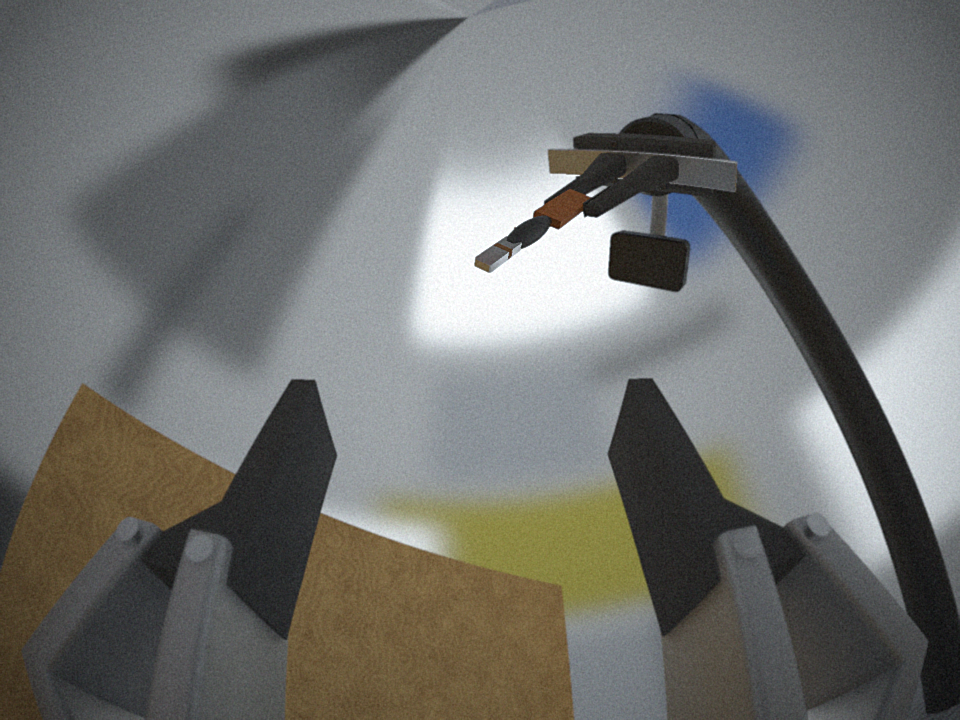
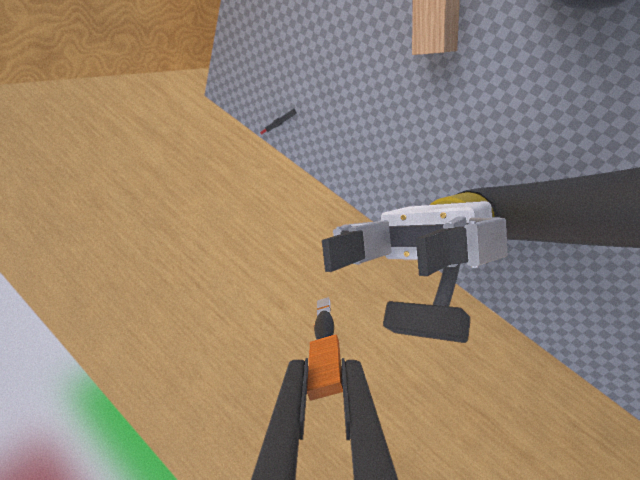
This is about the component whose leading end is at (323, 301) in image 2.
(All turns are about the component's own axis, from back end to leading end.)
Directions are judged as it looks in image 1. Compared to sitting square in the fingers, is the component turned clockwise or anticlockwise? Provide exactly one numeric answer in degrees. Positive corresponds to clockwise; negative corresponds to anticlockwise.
+17
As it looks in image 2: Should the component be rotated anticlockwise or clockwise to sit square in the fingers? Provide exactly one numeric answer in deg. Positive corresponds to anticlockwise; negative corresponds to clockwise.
-17
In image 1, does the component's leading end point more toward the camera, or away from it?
Toward
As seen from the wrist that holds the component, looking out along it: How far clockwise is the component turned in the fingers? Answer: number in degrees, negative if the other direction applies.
-17
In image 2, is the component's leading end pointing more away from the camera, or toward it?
Away
